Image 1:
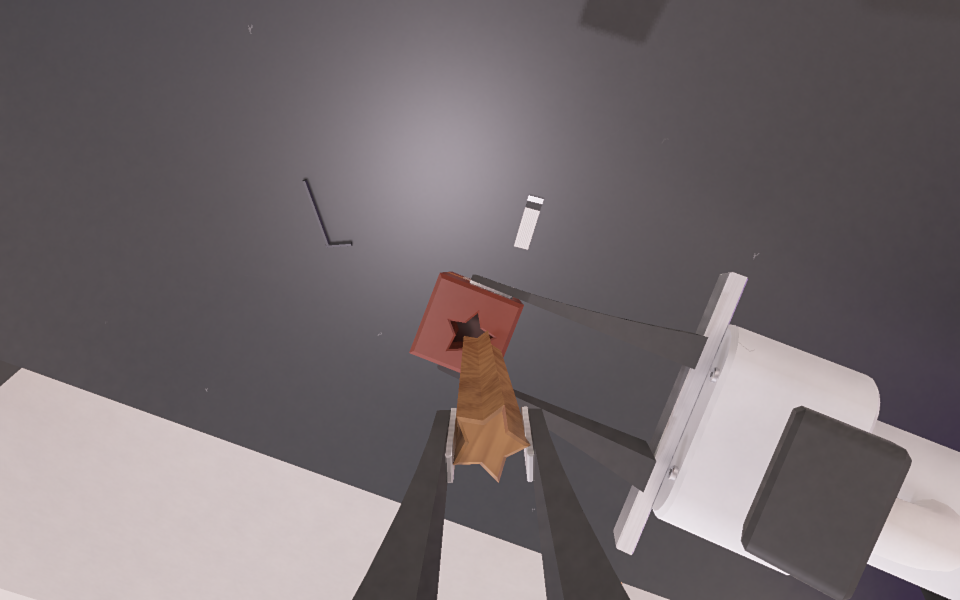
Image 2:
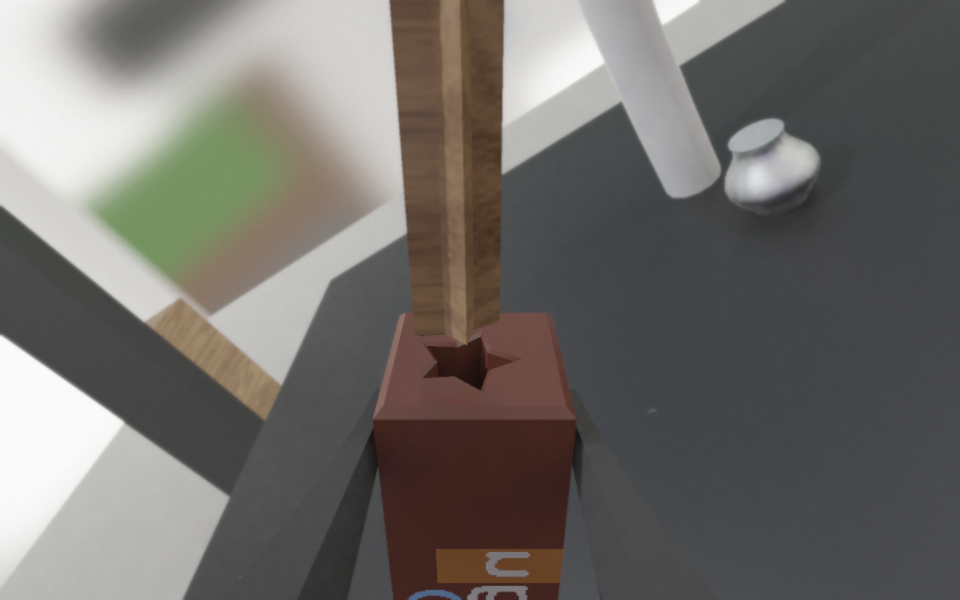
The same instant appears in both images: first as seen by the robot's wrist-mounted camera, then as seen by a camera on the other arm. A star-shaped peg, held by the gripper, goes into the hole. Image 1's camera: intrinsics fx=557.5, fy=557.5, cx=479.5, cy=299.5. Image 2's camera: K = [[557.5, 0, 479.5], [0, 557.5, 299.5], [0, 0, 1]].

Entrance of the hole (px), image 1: (469, 336)
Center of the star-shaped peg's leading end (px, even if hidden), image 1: (480, 349)
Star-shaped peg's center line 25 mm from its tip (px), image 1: (481, 363)
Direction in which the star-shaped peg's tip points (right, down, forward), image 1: [-0.02, -0.08, 1.00]
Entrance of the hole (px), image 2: (465, 358)
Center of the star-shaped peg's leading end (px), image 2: (454, 323)
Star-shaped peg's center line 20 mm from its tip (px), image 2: (450, 198)
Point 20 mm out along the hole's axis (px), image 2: (463, 248)
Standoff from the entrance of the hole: 9.7 mm
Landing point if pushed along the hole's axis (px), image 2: (455, 375)
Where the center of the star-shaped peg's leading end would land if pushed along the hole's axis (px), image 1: (480, 345)
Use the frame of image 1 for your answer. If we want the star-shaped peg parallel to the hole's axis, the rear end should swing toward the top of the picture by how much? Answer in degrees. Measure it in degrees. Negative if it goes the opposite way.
1
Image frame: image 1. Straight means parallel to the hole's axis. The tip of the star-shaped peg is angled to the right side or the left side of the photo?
It is angled to the left side.
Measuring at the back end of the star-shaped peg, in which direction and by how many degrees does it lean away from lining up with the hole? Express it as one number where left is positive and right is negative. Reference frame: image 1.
-2°
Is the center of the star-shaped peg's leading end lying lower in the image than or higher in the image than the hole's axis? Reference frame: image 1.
Lower
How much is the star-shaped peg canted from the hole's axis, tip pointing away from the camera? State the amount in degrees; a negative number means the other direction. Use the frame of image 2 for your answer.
2
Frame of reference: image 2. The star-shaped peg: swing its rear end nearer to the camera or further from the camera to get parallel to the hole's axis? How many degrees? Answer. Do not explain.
2 degrees further
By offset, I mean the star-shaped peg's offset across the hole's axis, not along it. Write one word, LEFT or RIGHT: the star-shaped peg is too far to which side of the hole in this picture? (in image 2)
LEFT
